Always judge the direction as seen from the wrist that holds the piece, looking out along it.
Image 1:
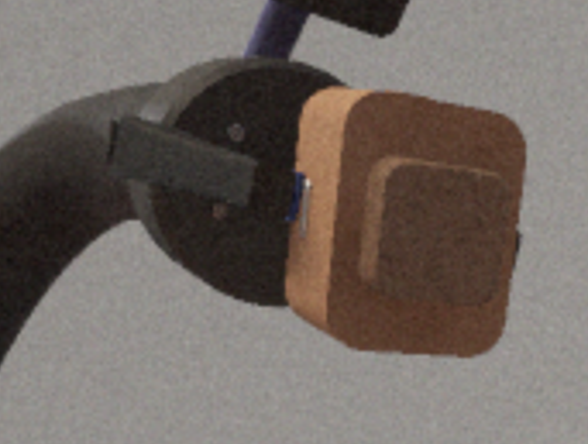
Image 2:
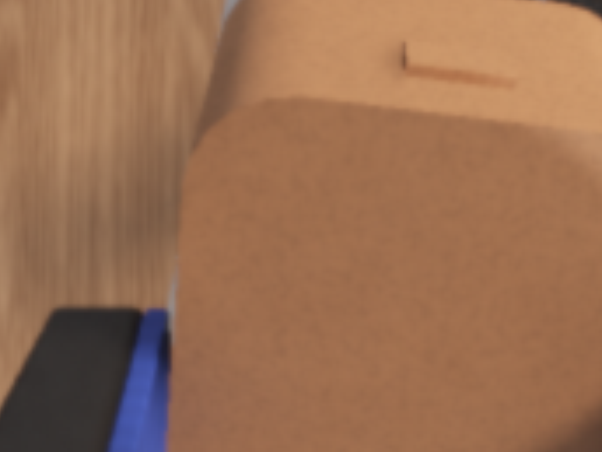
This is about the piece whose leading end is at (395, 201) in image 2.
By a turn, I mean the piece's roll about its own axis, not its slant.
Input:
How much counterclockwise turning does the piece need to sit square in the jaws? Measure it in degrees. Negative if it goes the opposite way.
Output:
7

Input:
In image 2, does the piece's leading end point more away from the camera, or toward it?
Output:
Away
